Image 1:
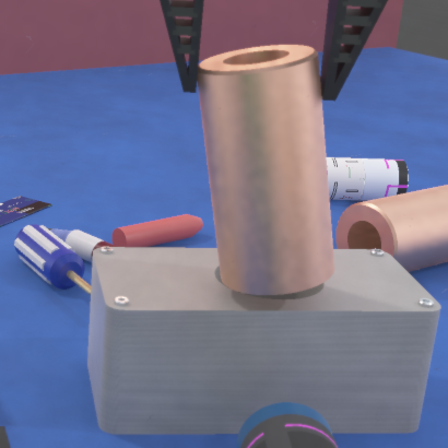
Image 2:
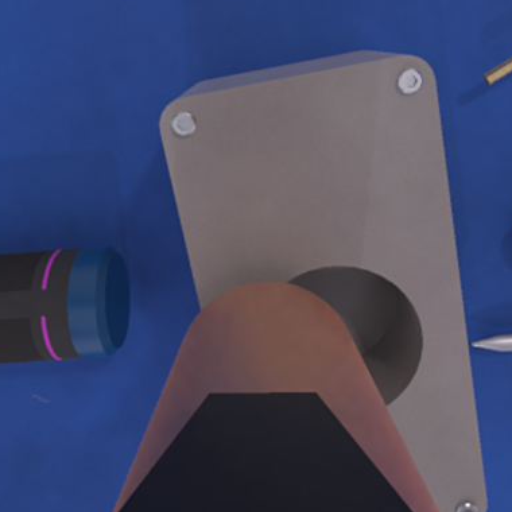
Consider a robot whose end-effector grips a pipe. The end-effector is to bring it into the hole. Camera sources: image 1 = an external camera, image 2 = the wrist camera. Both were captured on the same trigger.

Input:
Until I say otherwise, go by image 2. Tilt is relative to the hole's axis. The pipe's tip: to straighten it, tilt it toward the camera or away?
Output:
Toward, by 11°.
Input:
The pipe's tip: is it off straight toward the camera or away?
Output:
Away, by 11°.
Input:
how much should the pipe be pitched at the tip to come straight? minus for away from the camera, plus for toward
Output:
+11°
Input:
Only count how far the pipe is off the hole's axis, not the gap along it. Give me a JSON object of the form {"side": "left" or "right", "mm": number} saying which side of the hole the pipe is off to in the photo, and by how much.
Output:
{"side": "left", "mm": 16.3}
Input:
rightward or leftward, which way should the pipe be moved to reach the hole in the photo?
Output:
rightward
